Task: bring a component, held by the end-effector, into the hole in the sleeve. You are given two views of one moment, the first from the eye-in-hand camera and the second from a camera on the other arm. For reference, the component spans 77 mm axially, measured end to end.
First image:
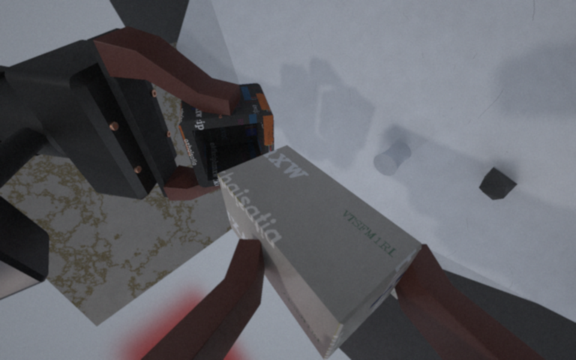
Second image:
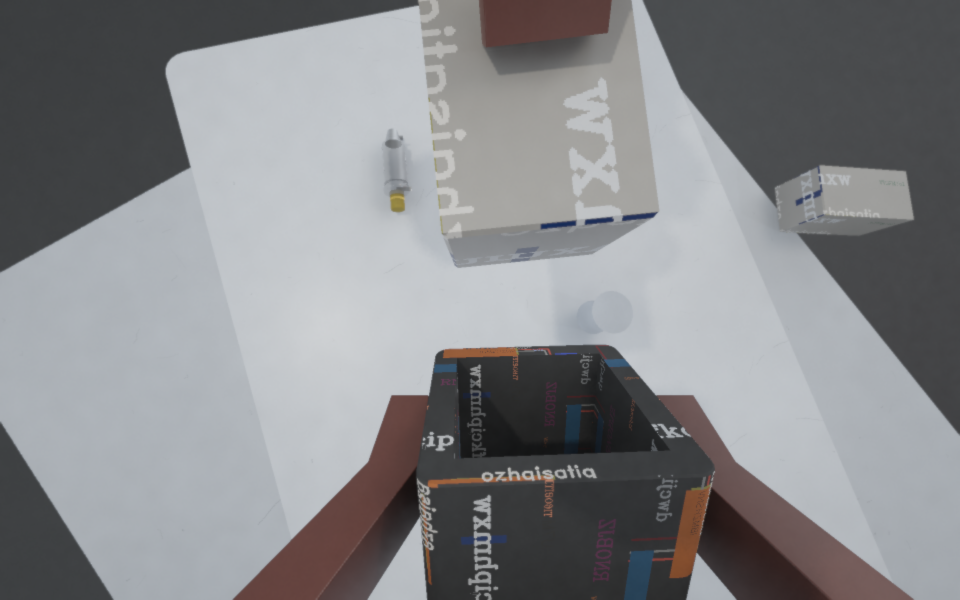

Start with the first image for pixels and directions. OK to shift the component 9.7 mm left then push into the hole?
Not yet. Swing the component's tail end 22° left and 4° to the far side, pivoting on its tip. Then make that move, and push it straight in.
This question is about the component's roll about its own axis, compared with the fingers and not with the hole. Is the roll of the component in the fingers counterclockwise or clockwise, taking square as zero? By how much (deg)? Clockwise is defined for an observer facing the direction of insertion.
0°
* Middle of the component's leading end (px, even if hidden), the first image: [257, 186]
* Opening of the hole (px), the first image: [233, 153]
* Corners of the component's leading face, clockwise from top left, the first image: [218, 173], [284, 146], [285, 196], [231, 224]
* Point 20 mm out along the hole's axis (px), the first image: [237, 174]
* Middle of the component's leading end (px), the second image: [535, 248]
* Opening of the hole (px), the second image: [541, 394]
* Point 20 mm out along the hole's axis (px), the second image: [545, 314]
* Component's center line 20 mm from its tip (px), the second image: [525, 164]
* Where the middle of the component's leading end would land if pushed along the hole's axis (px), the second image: [531, 374]
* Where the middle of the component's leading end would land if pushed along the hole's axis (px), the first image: [248, 150]
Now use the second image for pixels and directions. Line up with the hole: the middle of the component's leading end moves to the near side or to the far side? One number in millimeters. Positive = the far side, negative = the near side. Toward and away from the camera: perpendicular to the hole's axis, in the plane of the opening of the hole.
-9.3
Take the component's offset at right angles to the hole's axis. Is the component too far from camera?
Yes
